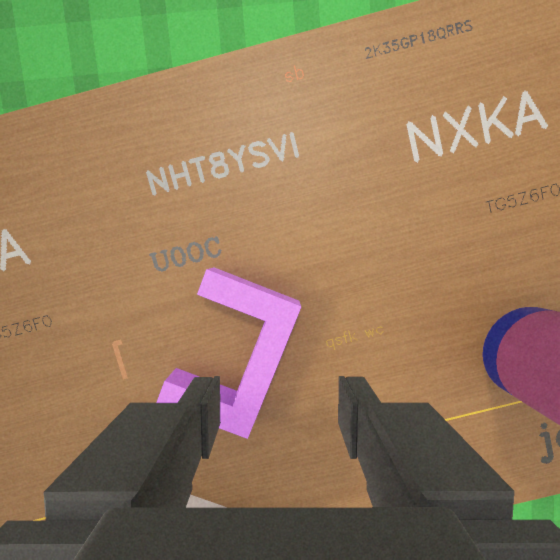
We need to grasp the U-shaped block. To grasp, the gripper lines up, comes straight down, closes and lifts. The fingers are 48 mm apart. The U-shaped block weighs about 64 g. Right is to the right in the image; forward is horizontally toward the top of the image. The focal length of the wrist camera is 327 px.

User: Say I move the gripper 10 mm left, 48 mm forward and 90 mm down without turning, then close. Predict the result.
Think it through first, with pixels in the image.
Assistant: Open fingertips: [228, 268] and [300, 268]
Their height above the table: 5 mm
Way in: a finger hits the U-shaped block at [224, 276].
Answer: A finger hits the U-shaped block on the way in.
